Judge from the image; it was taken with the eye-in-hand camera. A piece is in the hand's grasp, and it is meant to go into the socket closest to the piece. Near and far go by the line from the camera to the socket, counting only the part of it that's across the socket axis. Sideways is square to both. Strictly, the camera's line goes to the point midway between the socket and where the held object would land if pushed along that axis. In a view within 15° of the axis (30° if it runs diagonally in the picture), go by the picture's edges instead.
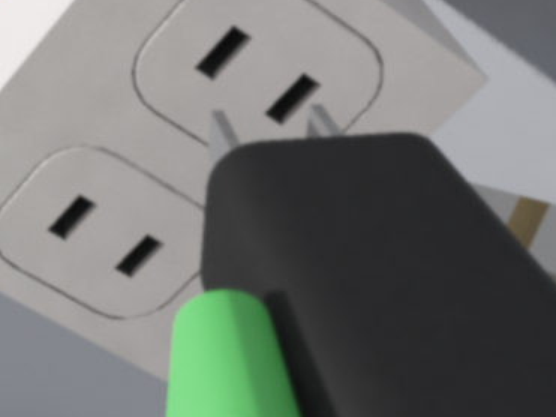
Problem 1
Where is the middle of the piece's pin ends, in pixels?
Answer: [263, 127]
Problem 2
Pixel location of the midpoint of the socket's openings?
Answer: [258, 76]
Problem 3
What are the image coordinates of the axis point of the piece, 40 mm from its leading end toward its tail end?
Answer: [406, 369]
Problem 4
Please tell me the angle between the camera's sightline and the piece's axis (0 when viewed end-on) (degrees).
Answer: 37°
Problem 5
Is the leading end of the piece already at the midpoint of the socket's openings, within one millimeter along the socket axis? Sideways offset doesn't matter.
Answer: No
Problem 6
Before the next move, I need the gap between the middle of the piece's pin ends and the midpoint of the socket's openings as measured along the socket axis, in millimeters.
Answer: 11.8 mm
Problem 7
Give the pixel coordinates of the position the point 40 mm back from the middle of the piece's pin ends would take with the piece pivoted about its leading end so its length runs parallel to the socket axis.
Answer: [360, 379]
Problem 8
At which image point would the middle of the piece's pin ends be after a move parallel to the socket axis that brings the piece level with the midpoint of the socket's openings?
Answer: [244, 78]
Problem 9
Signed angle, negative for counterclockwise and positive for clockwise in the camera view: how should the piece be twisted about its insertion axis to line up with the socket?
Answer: 36°
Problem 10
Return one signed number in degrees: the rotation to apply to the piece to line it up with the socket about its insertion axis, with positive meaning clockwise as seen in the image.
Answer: 36
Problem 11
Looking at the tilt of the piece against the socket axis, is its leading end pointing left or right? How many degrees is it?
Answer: Left, 6°
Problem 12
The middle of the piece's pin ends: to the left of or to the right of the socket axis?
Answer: Left
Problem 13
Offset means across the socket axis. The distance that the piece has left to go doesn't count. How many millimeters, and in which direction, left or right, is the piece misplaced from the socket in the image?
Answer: 1.8 mm, left
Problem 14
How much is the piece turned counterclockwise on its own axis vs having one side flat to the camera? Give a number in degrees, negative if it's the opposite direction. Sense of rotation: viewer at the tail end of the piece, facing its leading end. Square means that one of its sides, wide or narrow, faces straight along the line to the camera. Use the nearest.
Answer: -31
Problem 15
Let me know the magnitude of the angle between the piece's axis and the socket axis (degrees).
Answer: 6°
